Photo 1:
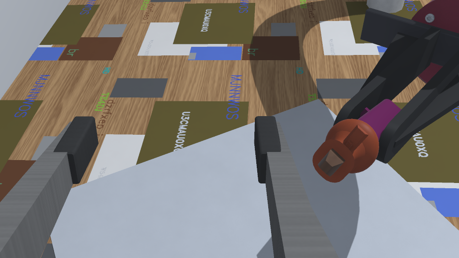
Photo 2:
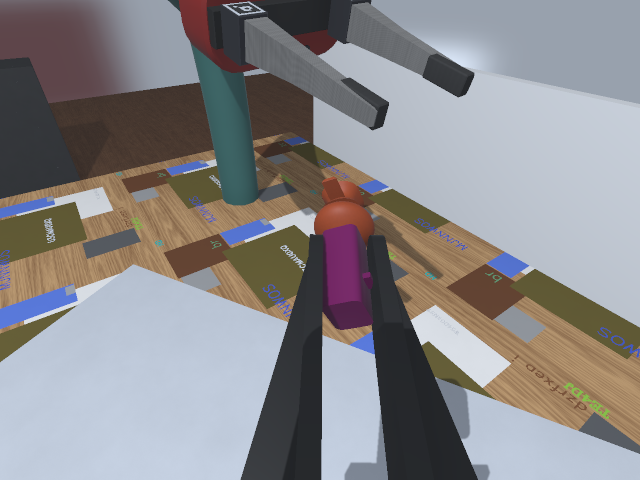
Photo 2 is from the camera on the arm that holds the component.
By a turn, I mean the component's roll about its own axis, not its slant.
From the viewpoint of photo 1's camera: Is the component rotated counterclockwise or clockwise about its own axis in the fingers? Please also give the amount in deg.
22.2° clockwise
